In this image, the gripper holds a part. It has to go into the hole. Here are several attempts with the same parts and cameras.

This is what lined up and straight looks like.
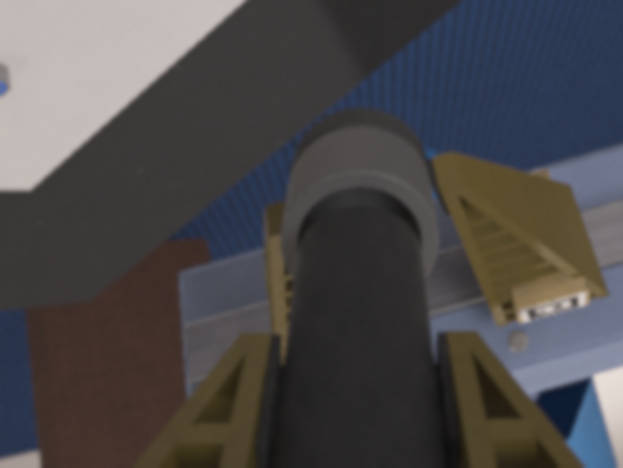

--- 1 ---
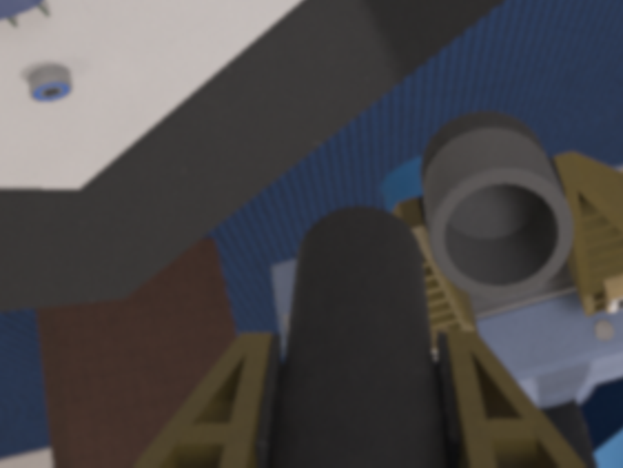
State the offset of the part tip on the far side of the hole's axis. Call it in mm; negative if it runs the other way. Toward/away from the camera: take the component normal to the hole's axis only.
-8.8
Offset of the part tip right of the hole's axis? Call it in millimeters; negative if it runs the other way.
-22.9
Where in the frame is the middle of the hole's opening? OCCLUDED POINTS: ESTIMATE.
(501, 235)

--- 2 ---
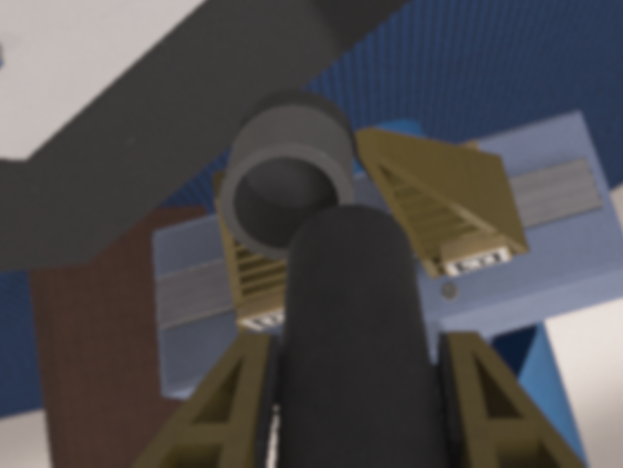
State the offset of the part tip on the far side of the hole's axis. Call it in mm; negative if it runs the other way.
-9.7
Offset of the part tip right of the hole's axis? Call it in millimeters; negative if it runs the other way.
11.2
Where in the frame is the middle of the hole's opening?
(286, 204)

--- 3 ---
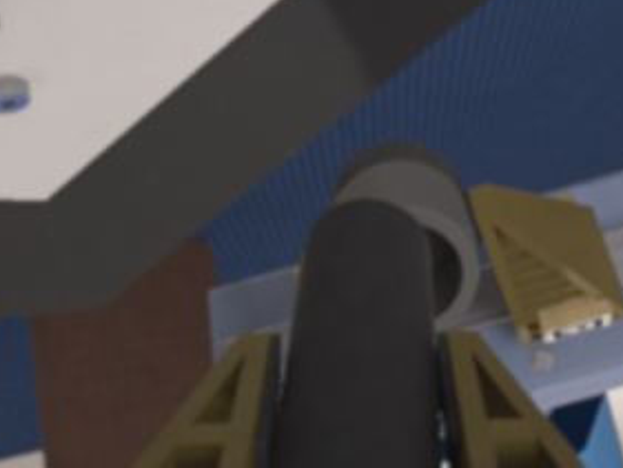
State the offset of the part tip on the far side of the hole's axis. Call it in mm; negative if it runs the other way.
-9.9
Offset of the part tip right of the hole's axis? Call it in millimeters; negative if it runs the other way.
-5.4
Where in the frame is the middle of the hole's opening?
(403, 276)

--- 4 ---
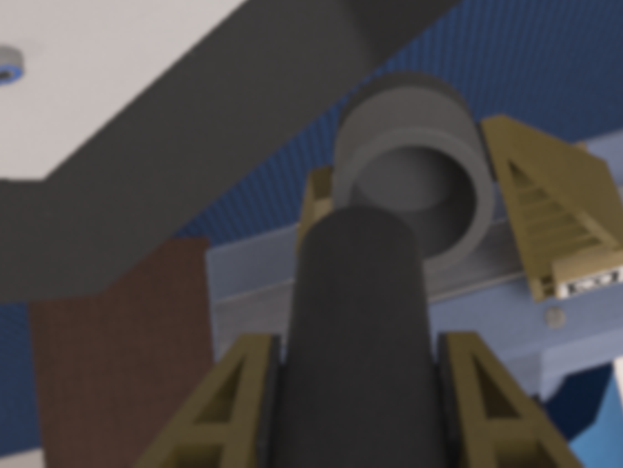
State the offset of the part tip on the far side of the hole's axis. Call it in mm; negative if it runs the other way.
7.5
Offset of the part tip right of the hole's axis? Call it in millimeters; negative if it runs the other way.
-8.4
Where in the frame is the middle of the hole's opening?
(413, 204)

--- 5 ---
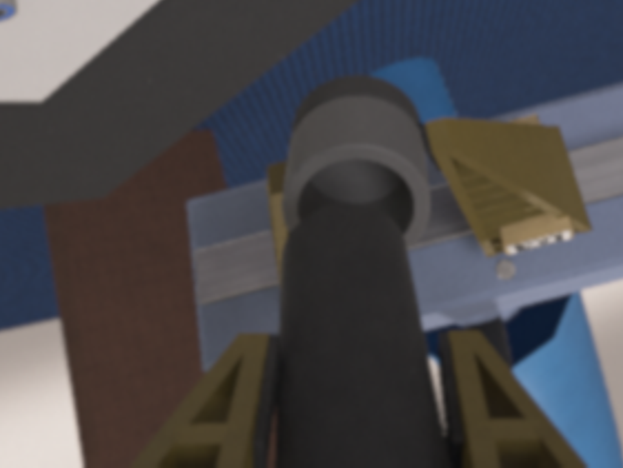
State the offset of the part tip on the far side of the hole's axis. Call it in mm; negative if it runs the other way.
-1.4
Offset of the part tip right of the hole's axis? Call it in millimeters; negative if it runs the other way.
-1.7
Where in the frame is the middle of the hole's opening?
(356, 208)

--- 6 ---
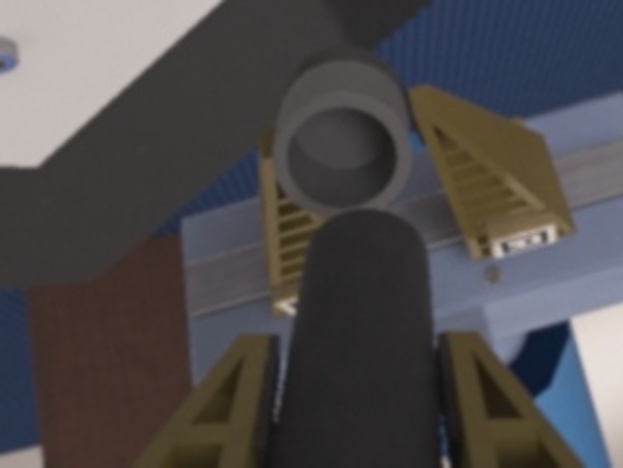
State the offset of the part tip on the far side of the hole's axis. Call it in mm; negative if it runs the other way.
4.8
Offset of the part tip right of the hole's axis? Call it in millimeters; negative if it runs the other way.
4.3
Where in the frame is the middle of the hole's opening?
(342, 158)

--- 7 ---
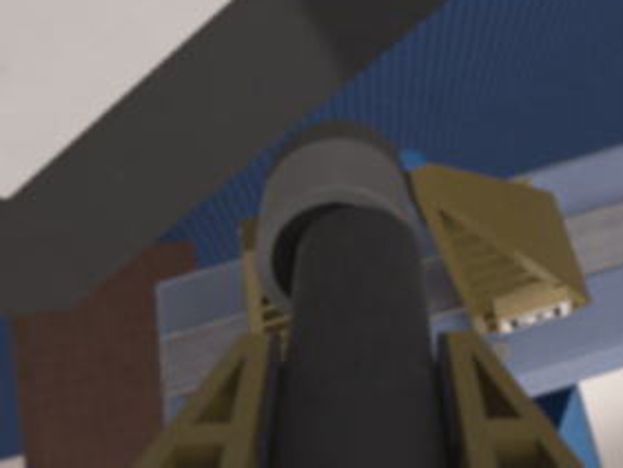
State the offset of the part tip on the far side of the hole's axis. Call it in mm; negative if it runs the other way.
-0.6
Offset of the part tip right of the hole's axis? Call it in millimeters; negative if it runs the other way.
3.7
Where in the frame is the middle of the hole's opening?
(335, 260)
